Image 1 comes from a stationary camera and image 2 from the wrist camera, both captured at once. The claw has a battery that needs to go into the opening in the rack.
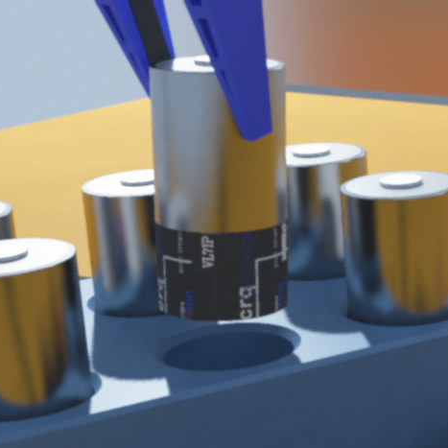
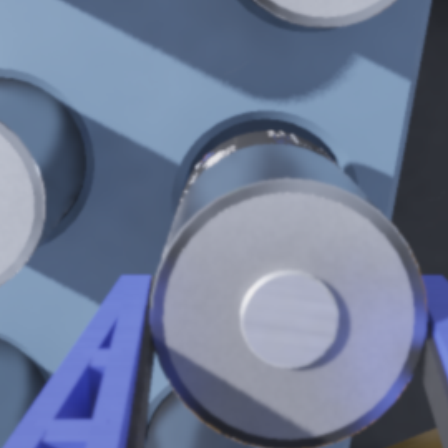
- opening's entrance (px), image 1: (228, 345)
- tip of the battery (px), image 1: (223, 304)
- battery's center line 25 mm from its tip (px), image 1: (221, 208)
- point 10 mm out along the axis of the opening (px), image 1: (224, 308)
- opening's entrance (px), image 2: (265, 203)
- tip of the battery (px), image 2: (267, 218)
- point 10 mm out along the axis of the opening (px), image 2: (267, 216)
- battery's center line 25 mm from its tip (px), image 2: (273, 248)
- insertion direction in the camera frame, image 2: [0.02, -0.13, 0.99]
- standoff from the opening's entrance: 11.3 mm
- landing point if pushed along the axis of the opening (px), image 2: (265, 204)
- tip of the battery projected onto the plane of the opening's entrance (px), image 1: (227, 345)

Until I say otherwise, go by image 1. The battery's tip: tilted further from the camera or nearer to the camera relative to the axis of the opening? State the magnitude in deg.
1° nearer

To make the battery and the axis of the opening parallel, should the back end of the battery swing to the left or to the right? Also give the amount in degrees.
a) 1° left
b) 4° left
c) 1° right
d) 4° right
b

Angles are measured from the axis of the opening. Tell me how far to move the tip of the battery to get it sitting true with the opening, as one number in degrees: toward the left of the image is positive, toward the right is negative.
-4°

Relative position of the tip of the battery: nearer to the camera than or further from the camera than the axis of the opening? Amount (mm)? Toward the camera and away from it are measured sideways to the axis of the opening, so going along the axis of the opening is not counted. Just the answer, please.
0.1 mm nearer
